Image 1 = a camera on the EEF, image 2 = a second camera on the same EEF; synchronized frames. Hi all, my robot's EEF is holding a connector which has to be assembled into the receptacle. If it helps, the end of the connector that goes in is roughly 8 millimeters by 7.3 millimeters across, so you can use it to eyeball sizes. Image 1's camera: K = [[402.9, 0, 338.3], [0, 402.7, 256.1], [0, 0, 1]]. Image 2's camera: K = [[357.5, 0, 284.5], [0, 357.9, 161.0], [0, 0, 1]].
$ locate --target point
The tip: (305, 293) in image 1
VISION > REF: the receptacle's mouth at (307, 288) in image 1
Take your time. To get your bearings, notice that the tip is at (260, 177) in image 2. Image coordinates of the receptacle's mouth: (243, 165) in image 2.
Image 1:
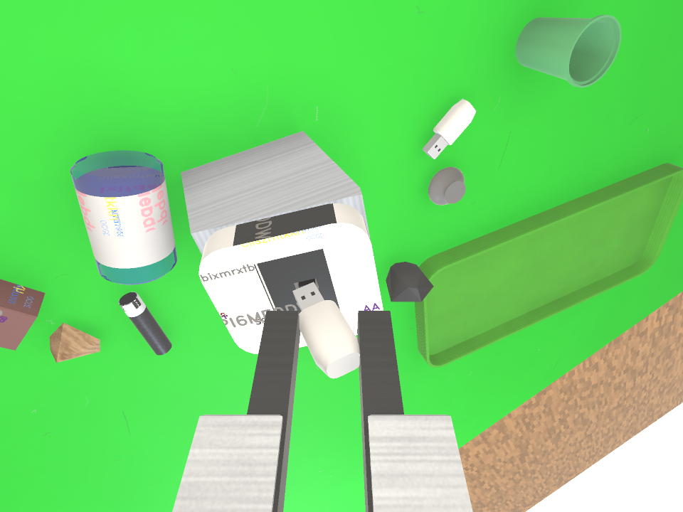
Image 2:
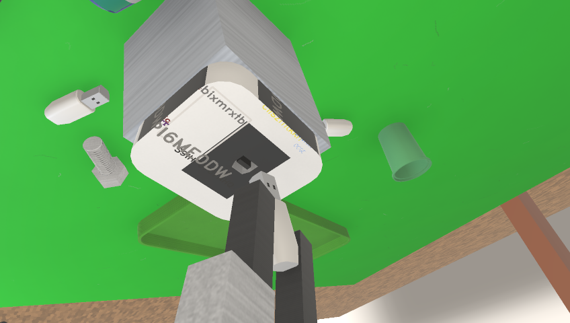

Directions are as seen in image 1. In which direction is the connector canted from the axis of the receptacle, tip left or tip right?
Left
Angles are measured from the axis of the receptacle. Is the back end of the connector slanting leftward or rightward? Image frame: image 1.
It slants rightward.
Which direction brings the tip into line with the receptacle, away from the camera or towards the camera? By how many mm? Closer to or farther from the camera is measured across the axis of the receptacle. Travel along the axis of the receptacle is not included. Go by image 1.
8 mm away
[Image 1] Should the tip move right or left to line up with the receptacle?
Right
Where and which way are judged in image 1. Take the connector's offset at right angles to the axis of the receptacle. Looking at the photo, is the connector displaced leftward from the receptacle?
Yes
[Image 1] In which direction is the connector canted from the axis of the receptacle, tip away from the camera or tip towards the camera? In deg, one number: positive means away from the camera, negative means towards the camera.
3
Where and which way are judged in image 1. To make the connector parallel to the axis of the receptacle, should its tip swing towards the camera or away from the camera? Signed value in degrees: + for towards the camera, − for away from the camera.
3
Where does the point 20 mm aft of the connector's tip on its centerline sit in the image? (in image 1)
(325, 330)
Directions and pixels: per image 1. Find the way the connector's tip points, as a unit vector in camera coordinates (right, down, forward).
[-0.38, -0.52, 0.76]
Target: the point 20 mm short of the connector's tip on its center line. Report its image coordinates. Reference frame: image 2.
(272, 225)
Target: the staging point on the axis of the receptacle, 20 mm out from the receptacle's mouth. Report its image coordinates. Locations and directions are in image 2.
(243, 203)
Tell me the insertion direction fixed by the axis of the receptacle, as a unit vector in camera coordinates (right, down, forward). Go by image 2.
[-0.07, -0.69, 0.72]
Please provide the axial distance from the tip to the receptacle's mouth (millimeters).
12
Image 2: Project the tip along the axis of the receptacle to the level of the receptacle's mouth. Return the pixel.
(259, 156)
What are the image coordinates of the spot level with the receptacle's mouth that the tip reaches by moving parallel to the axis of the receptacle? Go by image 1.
(303, 271)
